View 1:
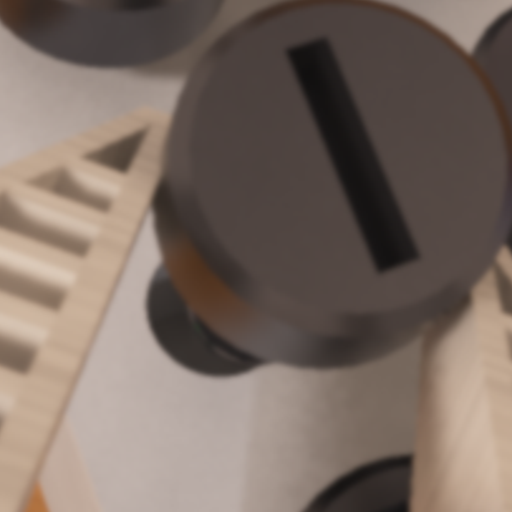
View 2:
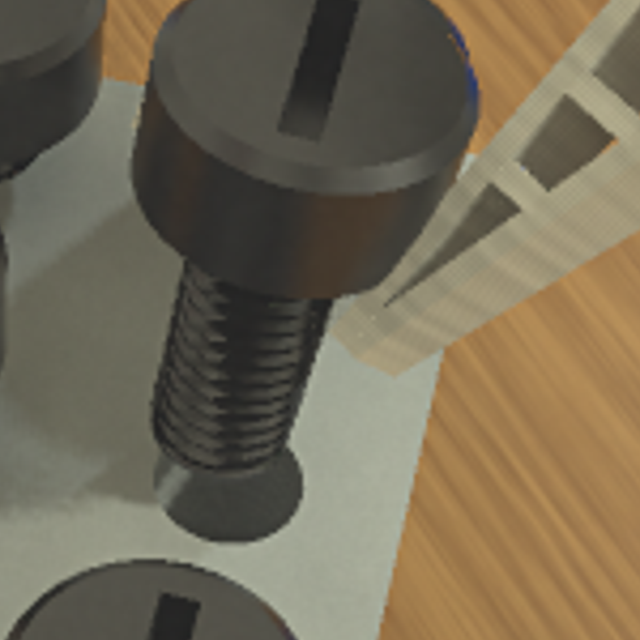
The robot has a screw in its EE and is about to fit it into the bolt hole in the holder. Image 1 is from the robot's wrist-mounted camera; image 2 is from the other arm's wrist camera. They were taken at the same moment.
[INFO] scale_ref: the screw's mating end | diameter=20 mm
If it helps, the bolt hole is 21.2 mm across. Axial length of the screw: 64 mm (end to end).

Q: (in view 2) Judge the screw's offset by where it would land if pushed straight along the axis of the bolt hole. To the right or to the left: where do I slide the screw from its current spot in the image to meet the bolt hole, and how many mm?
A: To the right, 2.6 mm
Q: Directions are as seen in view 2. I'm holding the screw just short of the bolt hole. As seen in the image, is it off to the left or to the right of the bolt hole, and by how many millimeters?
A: To the left, 2.6 mm
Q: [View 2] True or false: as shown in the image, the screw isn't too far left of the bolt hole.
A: False
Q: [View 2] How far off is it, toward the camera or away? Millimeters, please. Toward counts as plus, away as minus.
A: -3.1 mm
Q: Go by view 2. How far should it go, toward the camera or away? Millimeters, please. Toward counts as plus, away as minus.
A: +3.1 mm
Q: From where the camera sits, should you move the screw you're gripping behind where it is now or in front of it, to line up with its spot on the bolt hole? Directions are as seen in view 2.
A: In front
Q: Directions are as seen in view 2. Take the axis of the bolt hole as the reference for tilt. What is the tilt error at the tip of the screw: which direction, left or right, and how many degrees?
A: Left, 4°
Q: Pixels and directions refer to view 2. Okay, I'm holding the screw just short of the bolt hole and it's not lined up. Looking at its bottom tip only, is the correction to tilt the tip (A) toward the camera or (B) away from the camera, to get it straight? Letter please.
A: B
